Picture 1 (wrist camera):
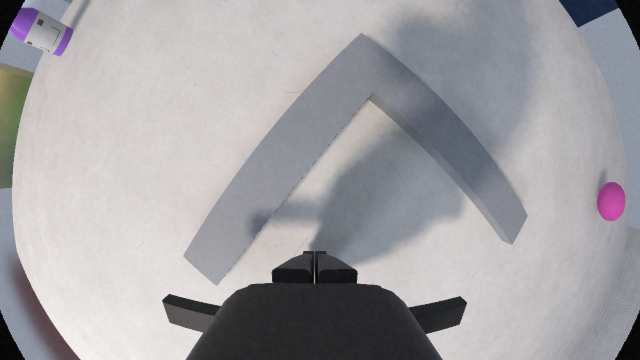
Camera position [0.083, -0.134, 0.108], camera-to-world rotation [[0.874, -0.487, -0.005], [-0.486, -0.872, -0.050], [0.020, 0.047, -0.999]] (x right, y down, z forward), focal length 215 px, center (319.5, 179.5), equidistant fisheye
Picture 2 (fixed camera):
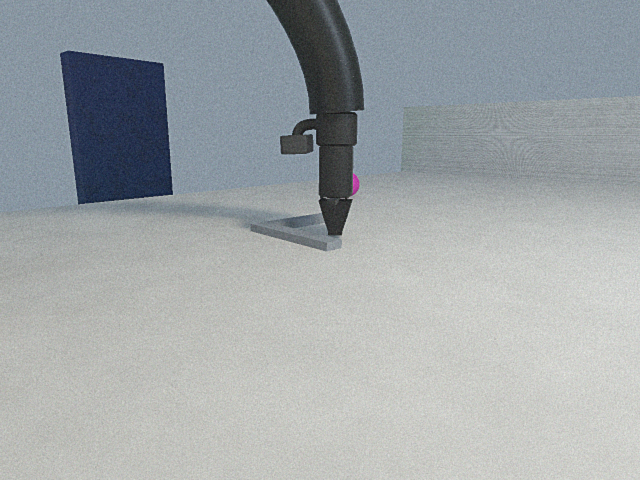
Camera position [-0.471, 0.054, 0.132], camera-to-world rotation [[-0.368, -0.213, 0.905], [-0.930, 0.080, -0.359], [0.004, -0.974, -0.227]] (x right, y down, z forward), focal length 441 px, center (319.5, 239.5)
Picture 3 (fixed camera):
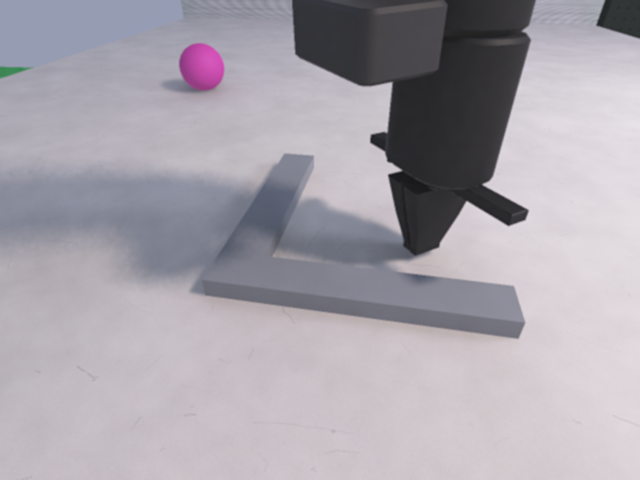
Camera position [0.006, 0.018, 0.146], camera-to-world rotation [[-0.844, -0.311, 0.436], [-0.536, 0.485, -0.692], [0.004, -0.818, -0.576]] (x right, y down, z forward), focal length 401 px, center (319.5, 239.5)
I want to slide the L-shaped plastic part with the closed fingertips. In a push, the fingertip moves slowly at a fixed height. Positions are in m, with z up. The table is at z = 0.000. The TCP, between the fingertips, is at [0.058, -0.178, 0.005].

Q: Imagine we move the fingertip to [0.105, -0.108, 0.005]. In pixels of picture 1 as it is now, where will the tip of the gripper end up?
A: [328, 101]

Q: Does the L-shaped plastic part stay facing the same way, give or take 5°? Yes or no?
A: No

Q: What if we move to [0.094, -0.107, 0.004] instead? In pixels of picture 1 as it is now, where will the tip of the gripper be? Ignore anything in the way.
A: [307, 110]

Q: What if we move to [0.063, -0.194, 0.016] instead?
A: [338, 296]

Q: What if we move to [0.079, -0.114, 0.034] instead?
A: [276, 126]
